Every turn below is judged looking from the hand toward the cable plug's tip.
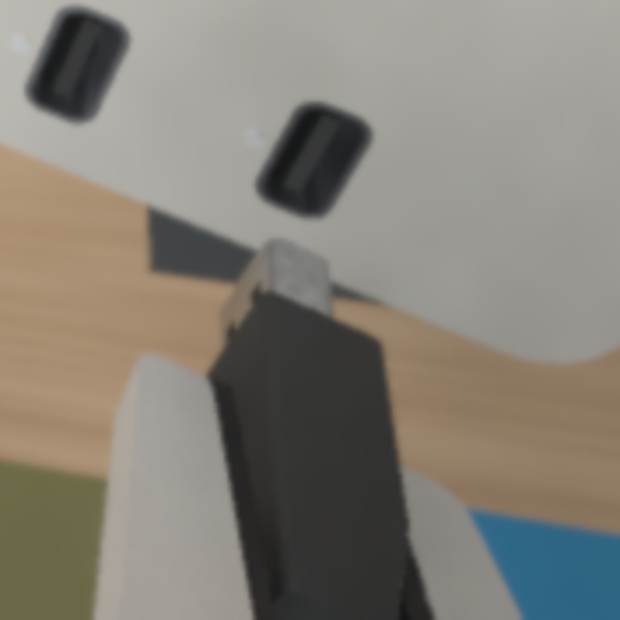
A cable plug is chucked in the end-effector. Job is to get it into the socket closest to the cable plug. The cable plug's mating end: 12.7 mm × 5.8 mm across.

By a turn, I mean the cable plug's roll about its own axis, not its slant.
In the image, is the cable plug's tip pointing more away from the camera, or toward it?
away
